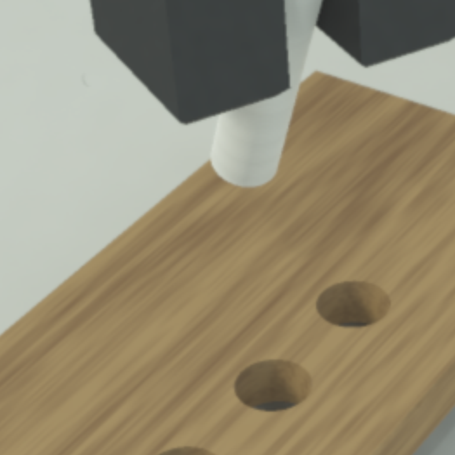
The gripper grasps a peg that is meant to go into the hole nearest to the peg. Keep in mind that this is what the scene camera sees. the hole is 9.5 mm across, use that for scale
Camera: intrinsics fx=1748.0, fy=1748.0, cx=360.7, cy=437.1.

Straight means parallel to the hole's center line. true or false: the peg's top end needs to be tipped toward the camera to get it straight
false
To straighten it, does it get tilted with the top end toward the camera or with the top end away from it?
Top away
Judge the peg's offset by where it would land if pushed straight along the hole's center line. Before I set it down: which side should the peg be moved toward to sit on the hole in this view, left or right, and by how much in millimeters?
Right, 1 millimeter
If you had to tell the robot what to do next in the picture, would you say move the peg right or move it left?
I'd say move it right.
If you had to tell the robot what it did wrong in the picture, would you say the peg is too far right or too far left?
I'd say it's too far left.
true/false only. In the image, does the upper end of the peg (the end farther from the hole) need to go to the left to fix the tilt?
true
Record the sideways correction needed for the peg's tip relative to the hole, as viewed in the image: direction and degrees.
Right, 12°
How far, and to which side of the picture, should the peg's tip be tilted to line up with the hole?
12° to the right
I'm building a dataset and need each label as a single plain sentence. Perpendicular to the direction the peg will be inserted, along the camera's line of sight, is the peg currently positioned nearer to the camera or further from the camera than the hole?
It is positioned further from the camera.
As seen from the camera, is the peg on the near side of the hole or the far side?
far
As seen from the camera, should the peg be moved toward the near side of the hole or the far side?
near
